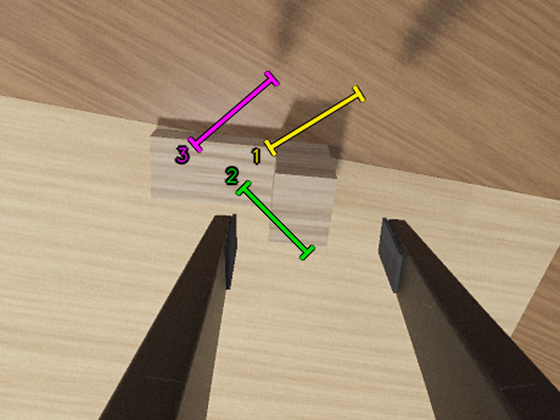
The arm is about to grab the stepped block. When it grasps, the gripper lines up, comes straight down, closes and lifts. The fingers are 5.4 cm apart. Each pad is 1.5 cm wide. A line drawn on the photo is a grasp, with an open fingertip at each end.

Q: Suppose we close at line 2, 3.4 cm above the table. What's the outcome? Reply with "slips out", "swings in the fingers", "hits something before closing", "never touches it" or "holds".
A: slips out
